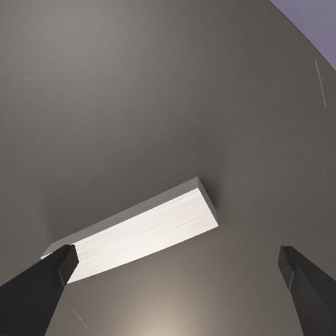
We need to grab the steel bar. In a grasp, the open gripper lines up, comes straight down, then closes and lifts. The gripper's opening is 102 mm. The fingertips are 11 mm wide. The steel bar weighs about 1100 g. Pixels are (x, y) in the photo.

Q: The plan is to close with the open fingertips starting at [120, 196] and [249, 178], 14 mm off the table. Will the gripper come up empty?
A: Yes.
